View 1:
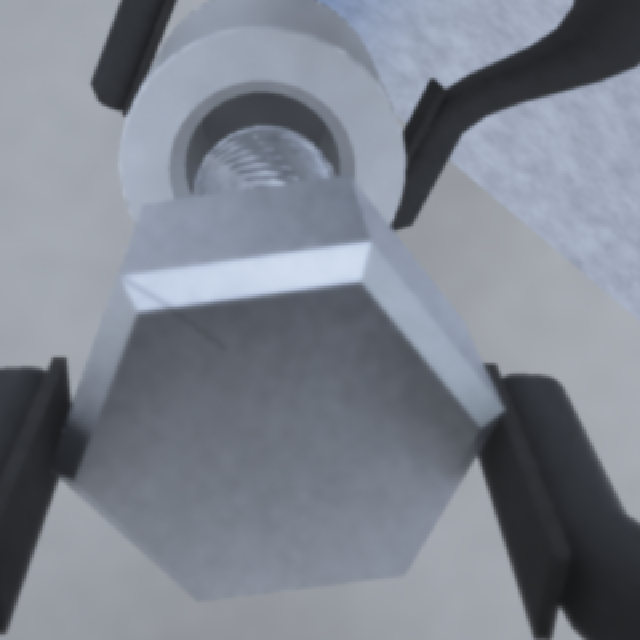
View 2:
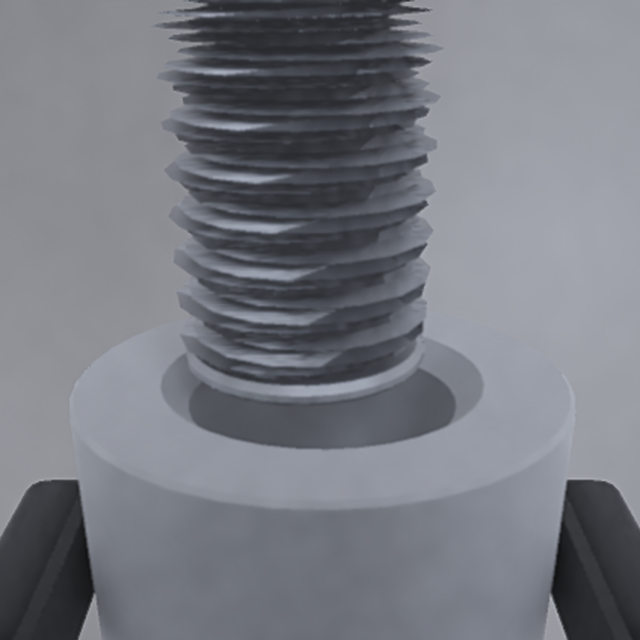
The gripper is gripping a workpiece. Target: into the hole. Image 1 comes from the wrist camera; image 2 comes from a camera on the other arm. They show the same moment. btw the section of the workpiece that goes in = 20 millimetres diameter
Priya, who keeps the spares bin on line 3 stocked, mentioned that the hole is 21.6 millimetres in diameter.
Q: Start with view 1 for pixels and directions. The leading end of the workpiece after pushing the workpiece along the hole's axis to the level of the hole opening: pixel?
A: (265, 190)

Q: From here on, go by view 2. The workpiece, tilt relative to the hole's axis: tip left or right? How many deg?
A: 0°

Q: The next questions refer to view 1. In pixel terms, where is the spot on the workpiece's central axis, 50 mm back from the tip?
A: (273, 380)

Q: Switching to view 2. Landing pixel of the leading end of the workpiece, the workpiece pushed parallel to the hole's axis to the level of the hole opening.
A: (305, 365)

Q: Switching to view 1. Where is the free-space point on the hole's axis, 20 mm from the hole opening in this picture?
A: (260, 231)

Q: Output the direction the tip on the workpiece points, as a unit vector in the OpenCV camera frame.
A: [-0.03, -0.44, 0.90]

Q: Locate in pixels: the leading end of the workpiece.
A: (265, 192)

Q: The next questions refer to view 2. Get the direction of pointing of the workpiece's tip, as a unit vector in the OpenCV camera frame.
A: [0.01, 0.89, 0.46]

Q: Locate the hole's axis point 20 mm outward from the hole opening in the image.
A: (321, 110)

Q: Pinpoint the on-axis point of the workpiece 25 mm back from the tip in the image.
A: (298, 18)

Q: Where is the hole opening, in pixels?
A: (322, 375)

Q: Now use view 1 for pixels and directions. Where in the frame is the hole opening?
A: (262, 173)

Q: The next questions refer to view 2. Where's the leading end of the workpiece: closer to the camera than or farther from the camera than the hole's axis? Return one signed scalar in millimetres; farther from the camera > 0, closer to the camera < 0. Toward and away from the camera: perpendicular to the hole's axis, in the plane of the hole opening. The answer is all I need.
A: 2

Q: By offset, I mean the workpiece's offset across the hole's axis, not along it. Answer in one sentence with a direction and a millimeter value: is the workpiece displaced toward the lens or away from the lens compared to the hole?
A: It is displaced 2 mm away from the lens.

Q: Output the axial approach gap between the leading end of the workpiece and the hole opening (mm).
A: 1 mm

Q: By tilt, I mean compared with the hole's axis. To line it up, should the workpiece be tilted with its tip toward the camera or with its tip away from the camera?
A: Tilt it 2° with its tip toward the camera.

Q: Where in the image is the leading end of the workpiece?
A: (305, 356)
